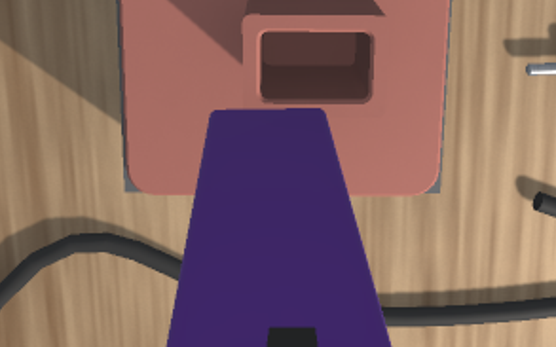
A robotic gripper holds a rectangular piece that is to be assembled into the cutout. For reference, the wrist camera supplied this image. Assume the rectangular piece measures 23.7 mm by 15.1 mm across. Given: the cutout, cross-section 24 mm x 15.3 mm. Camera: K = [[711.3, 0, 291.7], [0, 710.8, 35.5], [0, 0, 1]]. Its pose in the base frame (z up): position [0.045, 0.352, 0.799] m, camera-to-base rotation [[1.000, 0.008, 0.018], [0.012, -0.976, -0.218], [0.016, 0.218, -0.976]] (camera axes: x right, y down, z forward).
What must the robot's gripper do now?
Move the rectangular piece 10.8 mm to the right and 12.6 mm nearer to the camera. Then guide it straight in.
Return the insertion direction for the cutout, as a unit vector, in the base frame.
[0.00, 0.00, -1.00]
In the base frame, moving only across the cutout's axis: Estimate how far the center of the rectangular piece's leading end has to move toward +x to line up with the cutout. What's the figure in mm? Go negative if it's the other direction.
10.0
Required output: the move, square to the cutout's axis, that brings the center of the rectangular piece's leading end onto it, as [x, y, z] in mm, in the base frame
[10.0, 13.2, 0.0]
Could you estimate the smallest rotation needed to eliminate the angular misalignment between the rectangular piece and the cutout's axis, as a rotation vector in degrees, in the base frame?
[-1, -2, 0]
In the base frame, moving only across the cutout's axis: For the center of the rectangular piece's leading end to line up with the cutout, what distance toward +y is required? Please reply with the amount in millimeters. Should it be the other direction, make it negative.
13.2
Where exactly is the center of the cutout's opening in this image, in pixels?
(315, 66)
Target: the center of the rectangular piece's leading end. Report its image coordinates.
(268, 142)
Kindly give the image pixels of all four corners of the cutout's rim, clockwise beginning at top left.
(260, 32), (371, 33), (368, 100), (260, 100)
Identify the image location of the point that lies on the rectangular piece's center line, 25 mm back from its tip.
(270, 197)
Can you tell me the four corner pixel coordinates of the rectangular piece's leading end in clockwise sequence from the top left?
(212, 111), (323, 109), (322, 173), (213, 175)
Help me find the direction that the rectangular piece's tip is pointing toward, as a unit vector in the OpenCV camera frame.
[-0.05, -0.23, 0.97]
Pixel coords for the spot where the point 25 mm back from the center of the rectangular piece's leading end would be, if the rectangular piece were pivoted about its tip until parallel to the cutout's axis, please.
(265, 195)
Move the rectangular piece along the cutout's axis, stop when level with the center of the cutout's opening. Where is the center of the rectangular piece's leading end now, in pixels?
(268, 124)
